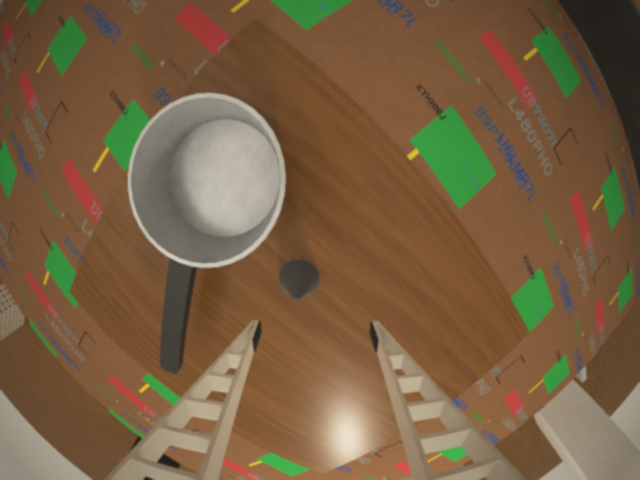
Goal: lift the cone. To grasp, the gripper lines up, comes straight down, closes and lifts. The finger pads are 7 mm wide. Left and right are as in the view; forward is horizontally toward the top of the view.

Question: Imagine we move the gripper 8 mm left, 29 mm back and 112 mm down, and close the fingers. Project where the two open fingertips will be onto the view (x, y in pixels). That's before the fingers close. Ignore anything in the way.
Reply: (277, 287) and (337, 287)

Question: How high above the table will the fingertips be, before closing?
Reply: 21 mm

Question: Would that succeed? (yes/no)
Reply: yes

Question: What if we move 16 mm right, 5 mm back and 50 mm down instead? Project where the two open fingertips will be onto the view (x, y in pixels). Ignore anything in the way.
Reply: (299, 293) and (379, 293)

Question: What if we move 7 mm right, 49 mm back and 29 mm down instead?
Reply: (286, 363) and (366, 362)

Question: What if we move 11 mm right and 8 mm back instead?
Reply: (284, 339) and (389, 337)

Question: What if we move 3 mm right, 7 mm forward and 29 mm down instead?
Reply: (273, 289) and (366, 290)
